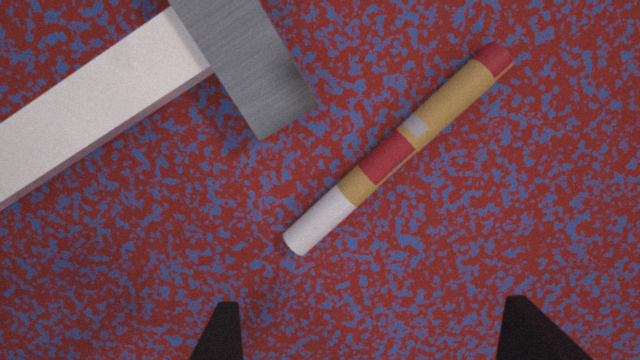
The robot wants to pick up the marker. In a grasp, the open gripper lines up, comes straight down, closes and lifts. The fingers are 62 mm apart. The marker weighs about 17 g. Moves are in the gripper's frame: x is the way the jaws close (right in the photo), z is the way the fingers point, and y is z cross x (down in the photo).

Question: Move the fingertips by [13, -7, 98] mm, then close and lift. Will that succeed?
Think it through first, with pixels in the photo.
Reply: Open fingertips: [304, 183] and [427, 181]
Their height above the table: 14 mm
Way in: clear.
The fingers overlap it by 2 mm from their tips.
They meet a corner or a slope.
That's too steep for friction to hold.
Answer: No.

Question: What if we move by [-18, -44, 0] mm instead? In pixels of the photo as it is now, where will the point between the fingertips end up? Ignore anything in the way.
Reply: [288, 155]

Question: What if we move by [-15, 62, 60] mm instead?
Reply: [312, 354]

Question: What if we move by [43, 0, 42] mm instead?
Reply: [473, 247]
